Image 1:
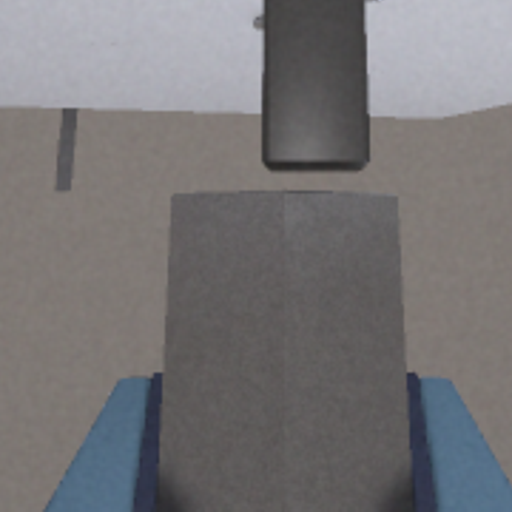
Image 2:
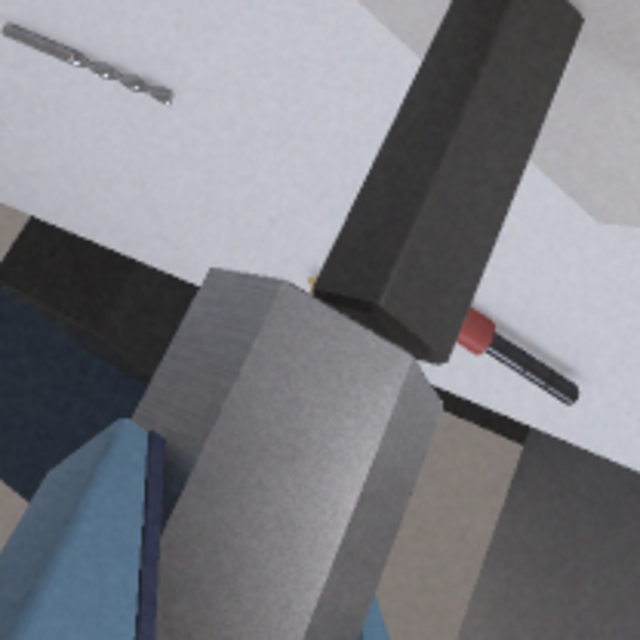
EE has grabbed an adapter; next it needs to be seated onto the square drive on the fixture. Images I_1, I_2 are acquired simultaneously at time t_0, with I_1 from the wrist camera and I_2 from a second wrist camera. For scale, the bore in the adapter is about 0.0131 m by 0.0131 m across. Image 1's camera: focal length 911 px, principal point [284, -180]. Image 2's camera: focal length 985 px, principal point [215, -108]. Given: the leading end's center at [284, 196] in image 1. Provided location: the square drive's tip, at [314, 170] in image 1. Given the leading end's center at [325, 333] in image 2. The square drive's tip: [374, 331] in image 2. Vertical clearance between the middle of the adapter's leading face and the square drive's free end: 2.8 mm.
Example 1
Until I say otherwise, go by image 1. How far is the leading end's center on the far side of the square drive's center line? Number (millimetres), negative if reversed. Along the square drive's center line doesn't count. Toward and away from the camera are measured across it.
3.2

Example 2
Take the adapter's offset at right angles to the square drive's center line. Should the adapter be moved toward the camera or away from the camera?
toward the camera
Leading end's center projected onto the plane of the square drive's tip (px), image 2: [336, 310]
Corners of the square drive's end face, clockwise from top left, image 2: [314, 299], [373, 313], [437, 365], [375, 347]
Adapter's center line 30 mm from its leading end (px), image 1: [284, 491]
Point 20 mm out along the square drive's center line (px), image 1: [317, 360]
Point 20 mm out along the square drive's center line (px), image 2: [296, 508]
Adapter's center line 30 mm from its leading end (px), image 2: [200, 614]
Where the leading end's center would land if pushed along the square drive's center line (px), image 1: [284, 171]
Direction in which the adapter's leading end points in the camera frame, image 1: [0.00, -0.91, 0.42]

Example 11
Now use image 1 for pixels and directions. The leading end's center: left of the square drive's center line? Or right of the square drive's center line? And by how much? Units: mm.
Left, 3.7 mm

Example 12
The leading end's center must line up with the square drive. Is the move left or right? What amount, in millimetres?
Right, 3.7 mm

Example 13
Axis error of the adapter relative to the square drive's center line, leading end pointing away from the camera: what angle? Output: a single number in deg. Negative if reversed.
2

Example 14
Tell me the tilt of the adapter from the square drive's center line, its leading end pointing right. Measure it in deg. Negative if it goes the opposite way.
0

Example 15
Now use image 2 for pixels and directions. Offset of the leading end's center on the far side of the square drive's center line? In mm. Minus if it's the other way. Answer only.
0.4

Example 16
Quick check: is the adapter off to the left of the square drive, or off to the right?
It's off to the left.

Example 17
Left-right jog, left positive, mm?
-4.9 mm
